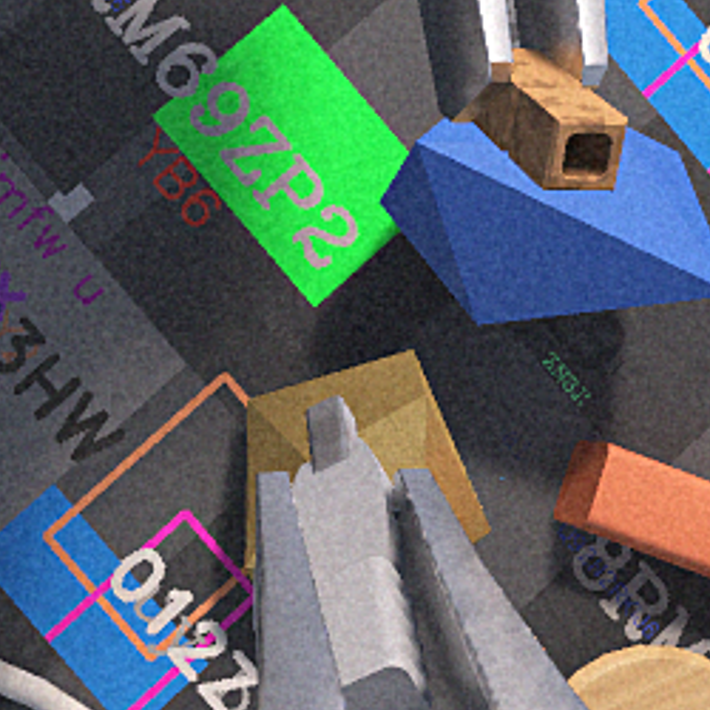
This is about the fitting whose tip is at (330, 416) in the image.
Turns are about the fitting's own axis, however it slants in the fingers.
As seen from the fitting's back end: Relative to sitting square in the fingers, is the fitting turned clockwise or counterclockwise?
Counterclockwise
